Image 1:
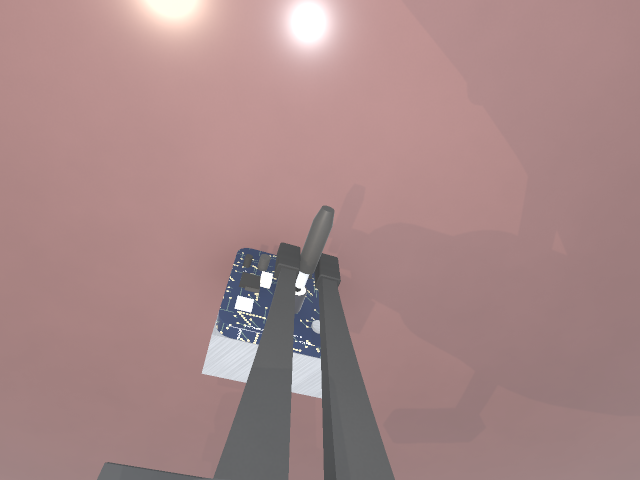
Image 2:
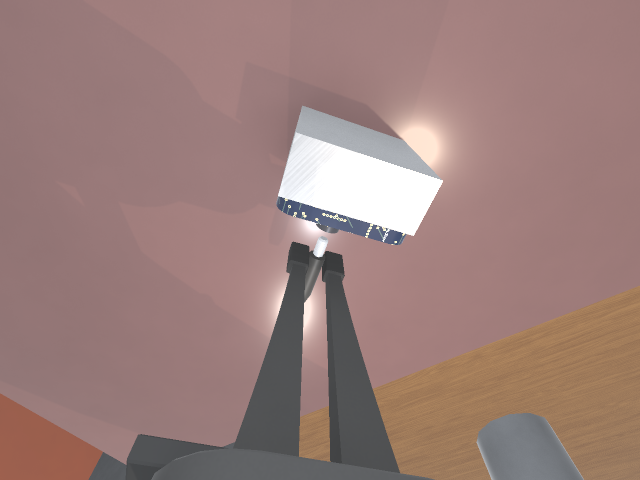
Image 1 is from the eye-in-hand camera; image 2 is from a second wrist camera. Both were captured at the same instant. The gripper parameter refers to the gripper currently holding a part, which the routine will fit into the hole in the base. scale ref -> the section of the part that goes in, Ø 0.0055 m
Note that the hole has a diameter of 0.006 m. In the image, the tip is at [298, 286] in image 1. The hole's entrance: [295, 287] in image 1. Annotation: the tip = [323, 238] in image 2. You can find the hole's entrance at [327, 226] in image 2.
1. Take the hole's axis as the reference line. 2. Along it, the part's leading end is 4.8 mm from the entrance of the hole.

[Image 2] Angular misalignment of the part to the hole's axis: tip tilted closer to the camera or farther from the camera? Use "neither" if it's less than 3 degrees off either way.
neither
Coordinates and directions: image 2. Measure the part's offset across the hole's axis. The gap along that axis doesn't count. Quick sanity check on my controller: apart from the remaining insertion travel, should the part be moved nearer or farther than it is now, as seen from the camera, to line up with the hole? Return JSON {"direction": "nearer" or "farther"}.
{"direction": "farther"}
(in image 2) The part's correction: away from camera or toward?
Away from the camera.
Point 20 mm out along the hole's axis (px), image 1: [307, 256]
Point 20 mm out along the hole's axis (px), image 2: [315, 257]
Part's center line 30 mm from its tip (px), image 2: [307, 282]
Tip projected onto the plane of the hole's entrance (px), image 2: [326, 230]
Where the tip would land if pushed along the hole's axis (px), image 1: [296, 293]
